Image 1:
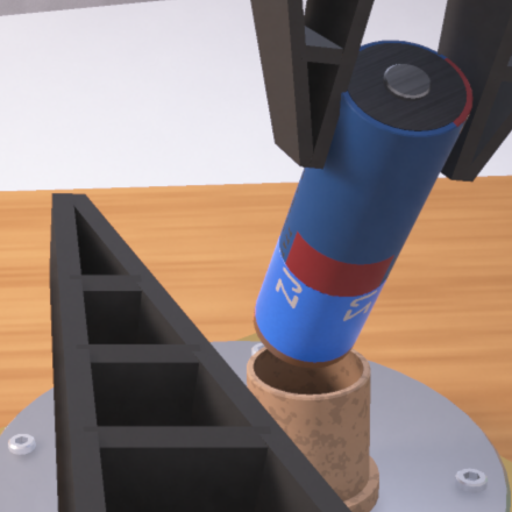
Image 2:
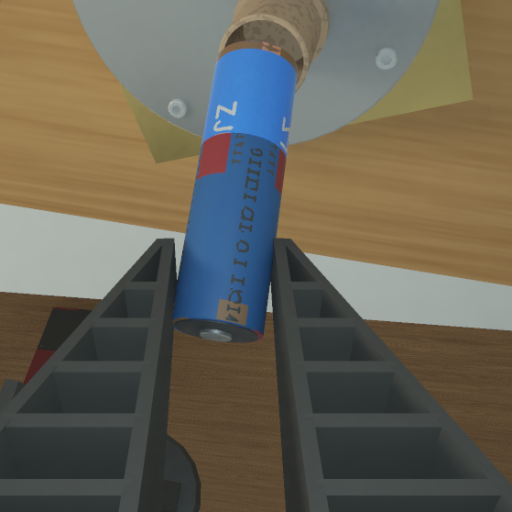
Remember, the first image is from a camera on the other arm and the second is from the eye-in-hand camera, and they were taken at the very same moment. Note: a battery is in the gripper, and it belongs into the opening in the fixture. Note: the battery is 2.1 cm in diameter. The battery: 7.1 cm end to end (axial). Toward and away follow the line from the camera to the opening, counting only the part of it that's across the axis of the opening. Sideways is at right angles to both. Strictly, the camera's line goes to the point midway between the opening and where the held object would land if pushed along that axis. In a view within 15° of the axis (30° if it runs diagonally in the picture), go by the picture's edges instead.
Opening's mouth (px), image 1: [307, 366]
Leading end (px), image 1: [304, 324]
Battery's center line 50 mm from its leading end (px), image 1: [370, 167]
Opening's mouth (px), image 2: [262, 61]
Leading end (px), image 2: [257, 66]
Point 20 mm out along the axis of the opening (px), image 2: [246, 93]
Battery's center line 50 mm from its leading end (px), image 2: [229, 248]
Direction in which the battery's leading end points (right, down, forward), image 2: [0.15, -0.94, 0.31]
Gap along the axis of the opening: 8.6 mm
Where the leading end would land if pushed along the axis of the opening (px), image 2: [263, 53]
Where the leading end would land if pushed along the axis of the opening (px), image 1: [304, 361]

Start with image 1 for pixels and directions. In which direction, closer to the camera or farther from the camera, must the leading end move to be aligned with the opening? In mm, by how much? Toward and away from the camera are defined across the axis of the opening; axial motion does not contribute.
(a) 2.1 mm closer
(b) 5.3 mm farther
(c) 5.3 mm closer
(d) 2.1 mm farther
a

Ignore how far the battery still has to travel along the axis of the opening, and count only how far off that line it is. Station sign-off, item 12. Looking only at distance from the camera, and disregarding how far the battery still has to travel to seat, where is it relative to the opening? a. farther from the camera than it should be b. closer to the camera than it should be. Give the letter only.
a

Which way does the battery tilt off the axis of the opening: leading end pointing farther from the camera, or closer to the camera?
Farther

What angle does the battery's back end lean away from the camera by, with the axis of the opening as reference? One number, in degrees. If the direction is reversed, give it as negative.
-28

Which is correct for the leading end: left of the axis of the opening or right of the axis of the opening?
Left

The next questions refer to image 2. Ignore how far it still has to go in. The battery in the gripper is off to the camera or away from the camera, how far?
To the camera, 2.1 mm.

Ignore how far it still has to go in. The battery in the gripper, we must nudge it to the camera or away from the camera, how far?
Away from the camera, 2.1 mm.
